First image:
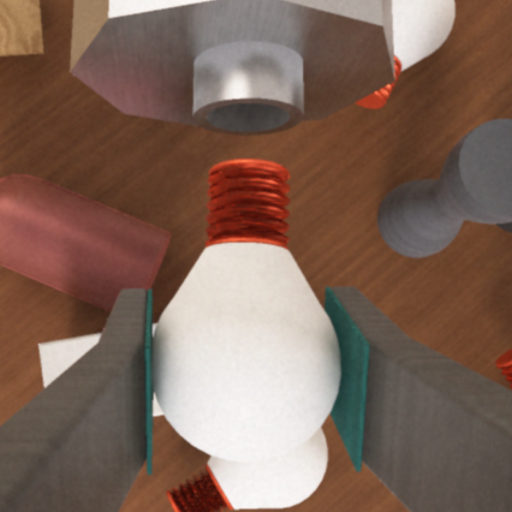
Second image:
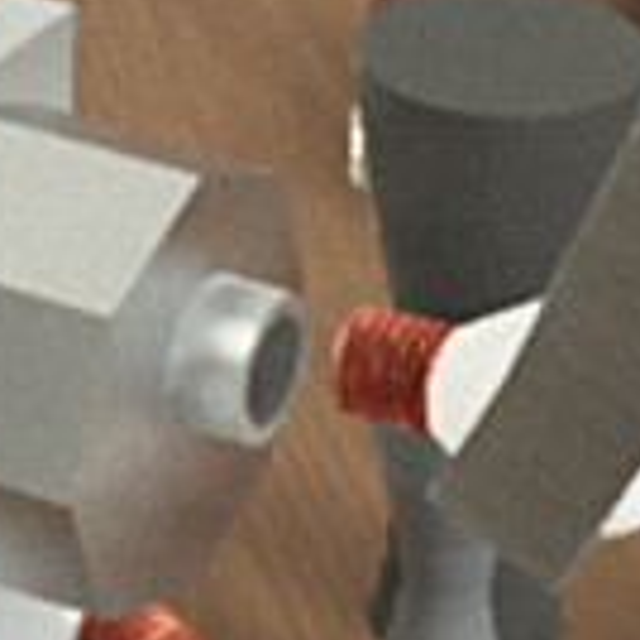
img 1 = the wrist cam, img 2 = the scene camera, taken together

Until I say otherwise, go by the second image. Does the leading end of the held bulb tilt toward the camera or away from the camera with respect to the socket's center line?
away
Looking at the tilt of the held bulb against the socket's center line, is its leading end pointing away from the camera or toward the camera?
away
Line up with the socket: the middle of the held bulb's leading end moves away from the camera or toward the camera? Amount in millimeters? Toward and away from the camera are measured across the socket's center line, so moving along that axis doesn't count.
away, 3 mm
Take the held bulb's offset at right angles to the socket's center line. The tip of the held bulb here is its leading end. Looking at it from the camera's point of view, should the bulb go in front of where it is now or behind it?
behind
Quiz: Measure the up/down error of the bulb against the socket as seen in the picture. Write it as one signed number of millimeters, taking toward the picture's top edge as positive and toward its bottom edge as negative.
+4 mm
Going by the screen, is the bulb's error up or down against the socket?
The error is up on the screen.
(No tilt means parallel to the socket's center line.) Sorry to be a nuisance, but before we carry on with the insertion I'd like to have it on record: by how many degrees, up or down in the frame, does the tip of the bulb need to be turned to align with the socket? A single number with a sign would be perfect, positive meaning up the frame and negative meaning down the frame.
+2°
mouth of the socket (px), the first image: (247, 118)
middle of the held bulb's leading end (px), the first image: (248, 171)
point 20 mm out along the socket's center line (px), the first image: (247, 227)
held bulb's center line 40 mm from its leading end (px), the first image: (242, 417)
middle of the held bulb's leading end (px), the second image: (355, 359)
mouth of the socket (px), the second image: (273, 370)
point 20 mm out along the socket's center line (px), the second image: (415, 412)
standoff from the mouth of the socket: 11 mm
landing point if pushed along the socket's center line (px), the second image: (273, 335)
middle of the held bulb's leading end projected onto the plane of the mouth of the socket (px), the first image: (249, 107)
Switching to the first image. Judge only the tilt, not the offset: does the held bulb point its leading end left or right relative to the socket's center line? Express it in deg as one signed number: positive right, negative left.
1
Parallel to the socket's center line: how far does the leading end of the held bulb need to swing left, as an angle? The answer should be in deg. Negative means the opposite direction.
1
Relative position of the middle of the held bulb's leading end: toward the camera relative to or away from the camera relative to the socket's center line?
toward
